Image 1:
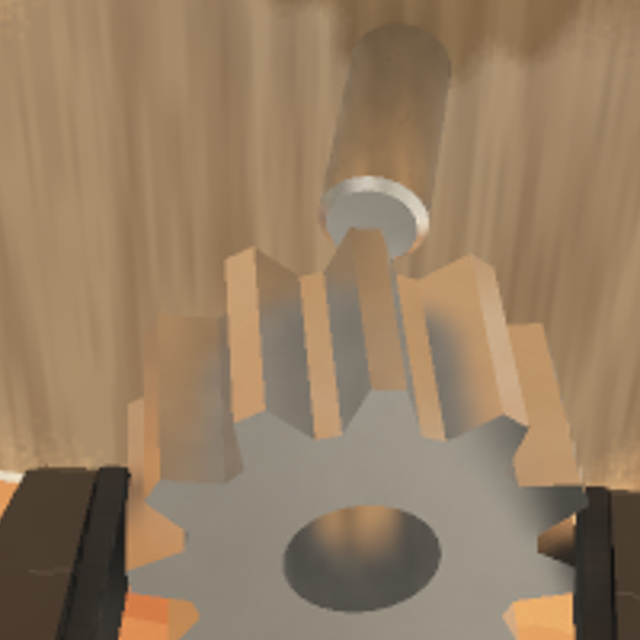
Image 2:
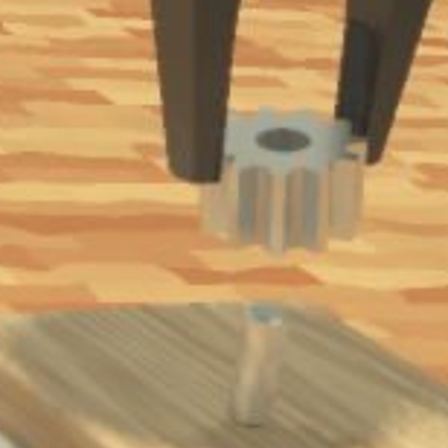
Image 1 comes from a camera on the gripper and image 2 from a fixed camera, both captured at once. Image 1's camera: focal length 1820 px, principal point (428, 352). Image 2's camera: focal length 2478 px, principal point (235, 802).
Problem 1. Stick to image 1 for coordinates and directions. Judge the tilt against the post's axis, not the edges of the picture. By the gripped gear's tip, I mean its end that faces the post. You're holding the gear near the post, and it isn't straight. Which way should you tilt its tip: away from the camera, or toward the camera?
toward

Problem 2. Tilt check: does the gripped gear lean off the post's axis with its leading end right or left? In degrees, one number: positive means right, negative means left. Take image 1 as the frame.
-11

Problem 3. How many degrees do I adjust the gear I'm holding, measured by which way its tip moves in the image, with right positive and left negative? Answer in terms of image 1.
11°

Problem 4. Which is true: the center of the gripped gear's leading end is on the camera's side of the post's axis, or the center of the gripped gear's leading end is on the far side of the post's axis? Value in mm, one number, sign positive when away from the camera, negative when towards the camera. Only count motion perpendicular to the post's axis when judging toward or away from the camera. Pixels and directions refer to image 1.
+1

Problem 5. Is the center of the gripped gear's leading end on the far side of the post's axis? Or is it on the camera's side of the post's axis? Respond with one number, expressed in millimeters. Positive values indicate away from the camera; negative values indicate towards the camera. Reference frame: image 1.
+1

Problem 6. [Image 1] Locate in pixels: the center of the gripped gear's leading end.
(343, 395)

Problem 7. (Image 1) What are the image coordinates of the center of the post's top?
(371, 226)

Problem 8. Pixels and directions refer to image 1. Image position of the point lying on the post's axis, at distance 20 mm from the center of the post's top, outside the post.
(342, 386)

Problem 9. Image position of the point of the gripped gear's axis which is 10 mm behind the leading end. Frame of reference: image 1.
(353, 483)

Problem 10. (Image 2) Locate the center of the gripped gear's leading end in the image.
(280, 220)

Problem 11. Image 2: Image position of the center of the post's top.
(267, 311)

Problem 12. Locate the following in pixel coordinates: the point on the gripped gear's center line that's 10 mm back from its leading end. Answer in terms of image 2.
(282, 176)

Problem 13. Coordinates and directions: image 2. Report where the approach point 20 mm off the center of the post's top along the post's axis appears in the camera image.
(283, 221)

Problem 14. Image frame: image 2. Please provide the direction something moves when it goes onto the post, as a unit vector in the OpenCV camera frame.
[-0.16, 0.86, 0.49]

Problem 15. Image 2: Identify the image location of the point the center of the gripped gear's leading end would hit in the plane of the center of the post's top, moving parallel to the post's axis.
(264, 309)

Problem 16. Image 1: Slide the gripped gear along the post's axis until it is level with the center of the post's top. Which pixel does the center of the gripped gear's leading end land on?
(372, 235)
